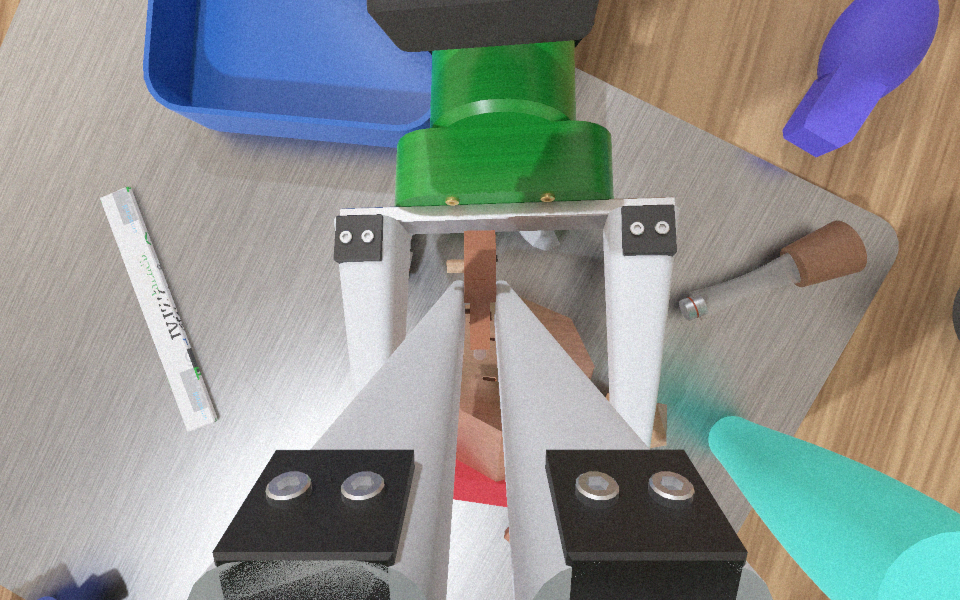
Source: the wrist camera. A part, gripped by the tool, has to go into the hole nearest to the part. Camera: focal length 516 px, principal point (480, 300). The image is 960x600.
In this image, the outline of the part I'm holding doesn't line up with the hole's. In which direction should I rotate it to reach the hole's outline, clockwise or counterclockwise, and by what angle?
Clockwise, 9°.

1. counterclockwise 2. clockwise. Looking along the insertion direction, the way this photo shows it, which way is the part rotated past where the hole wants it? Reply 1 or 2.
1

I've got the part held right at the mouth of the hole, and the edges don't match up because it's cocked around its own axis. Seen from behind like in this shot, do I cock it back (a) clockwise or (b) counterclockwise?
a

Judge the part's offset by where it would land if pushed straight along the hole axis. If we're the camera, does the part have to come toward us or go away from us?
toward us

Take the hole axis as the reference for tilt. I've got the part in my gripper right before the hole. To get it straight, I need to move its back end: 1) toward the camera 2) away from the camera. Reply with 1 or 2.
2

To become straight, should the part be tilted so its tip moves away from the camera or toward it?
It should be tilted so its tip moves toward the camera.

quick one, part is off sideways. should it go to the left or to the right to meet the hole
to the right
